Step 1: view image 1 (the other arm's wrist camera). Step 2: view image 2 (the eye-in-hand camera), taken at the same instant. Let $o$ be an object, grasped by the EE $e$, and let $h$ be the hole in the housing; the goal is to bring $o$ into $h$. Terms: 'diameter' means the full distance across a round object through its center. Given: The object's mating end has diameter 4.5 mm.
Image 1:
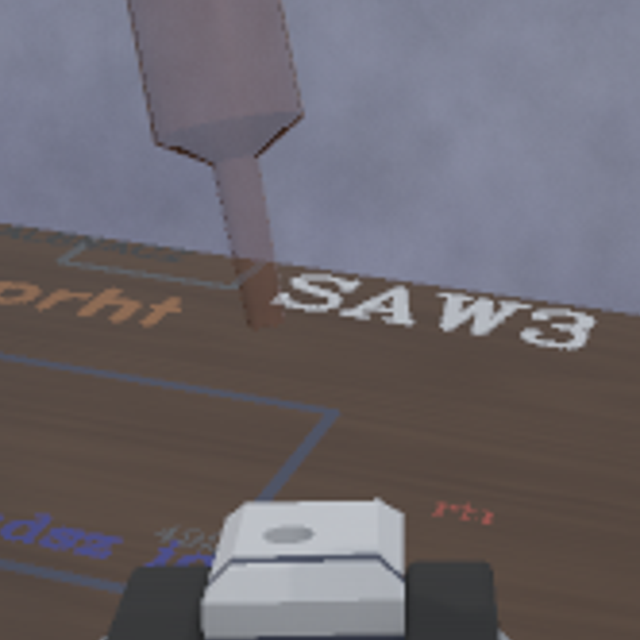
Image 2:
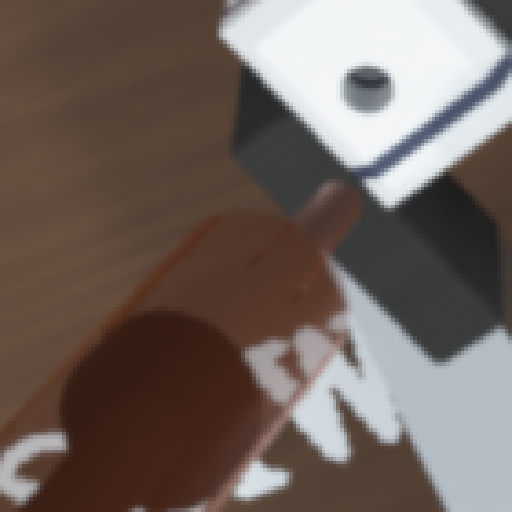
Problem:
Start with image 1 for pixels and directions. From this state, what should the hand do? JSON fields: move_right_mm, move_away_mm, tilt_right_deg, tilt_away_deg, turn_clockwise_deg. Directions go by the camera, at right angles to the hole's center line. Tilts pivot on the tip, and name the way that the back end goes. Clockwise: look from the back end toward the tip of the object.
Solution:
{"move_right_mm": 1.2, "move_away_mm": -0.5, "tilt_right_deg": 8, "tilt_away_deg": -14, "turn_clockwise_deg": 0}
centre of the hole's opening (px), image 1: (288, 534)
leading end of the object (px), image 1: (267, 326)
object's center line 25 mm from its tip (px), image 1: (216, 65)
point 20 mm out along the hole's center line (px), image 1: (280, 332)
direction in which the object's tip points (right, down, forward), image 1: [0.19, 0.98, -0.01]
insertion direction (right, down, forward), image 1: [0.03, 0.97, 0.22]
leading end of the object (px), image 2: (341, 201)
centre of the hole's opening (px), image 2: (367, 89)
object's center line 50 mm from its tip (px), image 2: (90, 493)
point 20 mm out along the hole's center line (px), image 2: (355, 193)
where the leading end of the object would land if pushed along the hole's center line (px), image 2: (354, 94)
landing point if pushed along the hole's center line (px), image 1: (276, 533)
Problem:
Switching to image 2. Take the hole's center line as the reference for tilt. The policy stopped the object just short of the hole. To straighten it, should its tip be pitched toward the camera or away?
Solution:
Its tip should be pitched toward the camera.
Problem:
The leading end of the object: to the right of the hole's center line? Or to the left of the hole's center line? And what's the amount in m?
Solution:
left, 0.0011 m
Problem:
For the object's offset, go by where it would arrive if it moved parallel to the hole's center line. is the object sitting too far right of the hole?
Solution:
no
